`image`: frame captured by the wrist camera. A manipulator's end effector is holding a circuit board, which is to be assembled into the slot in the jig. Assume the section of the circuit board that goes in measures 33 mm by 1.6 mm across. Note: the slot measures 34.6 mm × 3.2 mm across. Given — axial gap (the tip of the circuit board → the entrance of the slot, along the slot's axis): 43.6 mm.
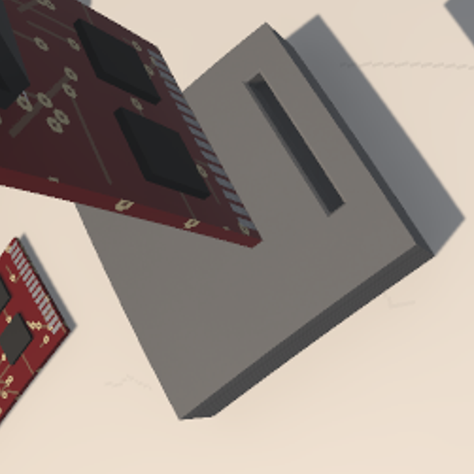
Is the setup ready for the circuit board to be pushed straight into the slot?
Not yet. Move the circuit board 9.2 mm left and 15.2 mm toward the top of the picture. Then guide it straight in.
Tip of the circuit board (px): (201, 139)
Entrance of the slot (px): (291, 137)
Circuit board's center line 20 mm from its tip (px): (96, 90)
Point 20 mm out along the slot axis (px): (238, 101)
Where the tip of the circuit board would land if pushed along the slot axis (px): (335, 211)
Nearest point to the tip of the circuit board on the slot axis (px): (152, 46)
